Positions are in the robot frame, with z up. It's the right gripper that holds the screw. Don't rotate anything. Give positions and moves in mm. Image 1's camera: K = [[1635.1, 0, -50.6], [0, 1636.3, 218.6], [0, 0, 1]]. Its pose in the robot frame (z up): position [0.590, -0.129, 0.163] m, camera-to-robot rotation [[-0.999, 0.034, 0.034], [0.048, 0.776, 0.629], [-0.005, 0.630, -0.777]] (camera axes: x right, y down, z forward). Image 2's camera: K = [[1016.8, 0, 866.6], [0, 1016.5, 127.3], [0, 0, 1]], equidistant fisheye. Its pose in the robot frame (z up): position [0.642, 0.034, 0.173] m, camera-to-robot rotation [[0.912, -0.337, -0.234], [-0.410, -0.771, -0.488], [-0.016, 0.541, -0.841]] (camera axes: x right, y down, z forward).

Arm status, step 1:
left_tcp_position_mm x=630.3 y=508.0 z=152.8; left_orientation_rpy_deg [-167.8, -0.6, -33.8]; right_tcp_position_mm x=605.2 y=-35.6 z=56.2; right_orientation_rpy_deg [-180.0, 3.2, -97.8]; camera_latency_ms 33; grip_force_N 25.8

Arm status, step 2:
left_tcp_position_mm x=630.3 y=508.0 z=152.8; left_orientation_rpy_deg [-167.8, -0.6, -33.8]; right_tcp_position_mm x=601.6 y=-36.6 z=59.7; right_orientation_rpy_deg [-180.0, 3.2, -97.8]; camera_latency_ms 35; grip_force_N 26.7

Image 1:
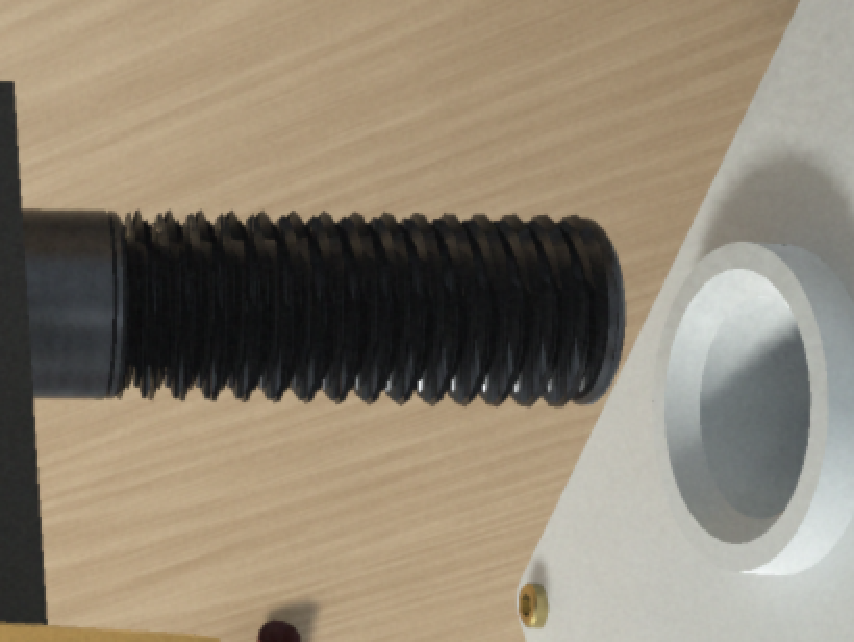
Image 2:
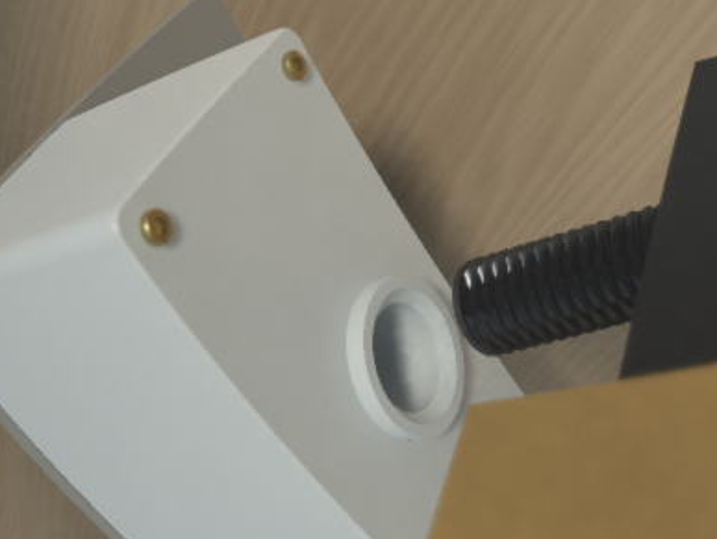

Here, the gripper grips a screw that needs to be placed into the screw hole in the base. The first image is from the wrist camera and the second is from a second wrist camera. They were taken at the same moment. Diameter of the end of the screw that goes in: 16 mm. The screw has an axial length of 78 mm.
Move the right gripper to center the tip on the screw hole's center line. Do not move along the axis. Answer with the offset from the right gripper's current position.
x=0.1 y=0.5 z=9.4
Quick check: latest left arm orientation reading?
[-167.8, -0.6, -33.8]
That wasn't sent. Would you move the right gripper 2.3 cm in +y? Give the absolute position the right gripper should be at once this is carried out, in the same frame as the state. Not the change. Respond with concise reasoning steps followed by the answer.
Now at x=601.6 y=-36.6 z=59.7
Move by x=0.0 y=23.0 z=0.0
x: 601.6 + 0.0 = 601.6
y: -36.6 + 23.0 = -13.6
z: 59.7 + 0.0 = 59.7
=> x=601.6 y=-13.6 z=59.7
